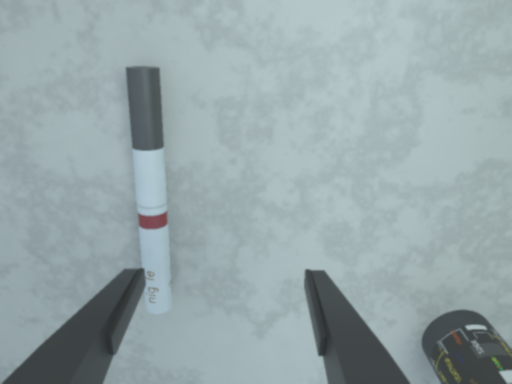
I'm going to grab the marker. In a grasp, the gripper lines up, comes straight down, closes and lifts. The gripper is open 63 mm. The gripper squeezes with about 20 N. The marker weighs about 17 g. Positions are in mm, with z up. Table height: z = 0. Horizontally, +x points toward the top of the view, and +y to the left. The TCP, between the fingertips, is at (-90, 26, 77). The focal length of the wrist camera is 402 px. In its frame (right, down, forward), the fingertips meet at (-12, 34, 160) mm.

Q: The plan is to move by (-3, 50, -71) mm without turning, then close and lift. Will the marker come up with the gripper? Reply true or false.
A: true

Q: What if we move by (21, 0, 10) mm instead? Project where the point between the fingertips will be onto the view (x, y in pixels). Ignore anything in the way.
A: (221, 241)

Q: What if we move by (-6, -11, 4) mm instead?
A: (253, 295)

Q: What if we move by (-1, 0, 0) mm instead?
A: (225, 279)
